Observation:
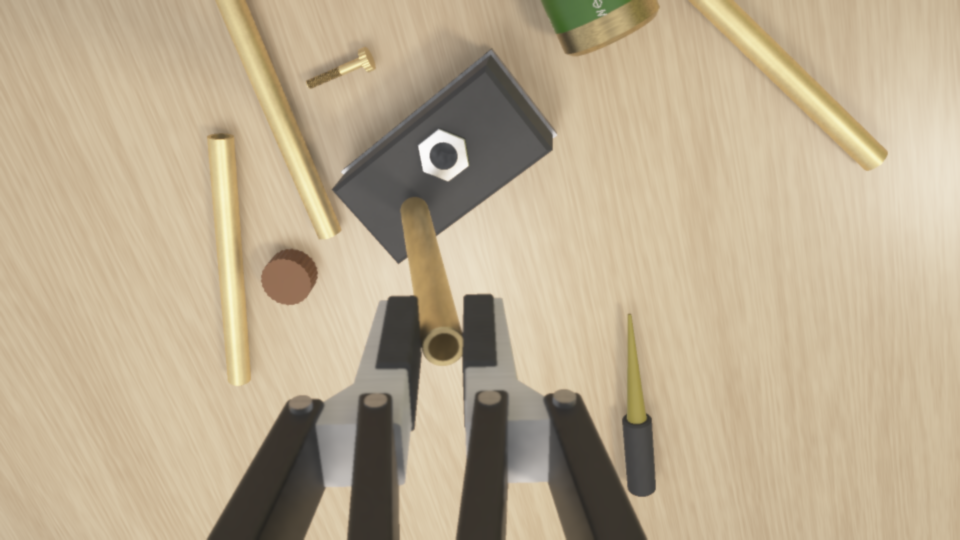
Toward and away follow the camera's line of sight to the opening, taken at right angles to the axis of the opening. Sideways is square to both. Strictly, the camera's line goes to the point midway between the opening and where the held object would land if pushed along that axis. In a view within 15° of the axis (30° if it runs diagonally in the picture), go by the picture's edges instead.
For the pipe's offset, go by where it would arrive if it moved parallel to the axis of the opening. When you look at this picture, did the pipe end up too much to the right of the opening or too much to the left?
left
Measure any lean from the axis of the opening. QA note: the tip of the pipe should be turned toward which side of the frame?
Right
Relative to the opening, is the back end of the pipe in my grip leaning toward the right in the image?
Yes
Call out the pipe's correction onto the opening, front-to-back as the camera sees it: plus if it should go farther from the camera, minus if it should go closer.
-24.0 mm
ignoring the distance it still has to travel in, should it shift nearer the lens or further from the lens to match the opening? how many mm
nearer the lens, 24.0 mm
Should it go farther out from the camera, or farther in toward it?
Farther in toward the camera, 24.0 mm.
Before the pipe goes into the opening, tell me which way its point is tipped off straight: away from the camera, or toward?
Away
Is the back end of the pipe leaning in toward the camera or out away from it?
toward
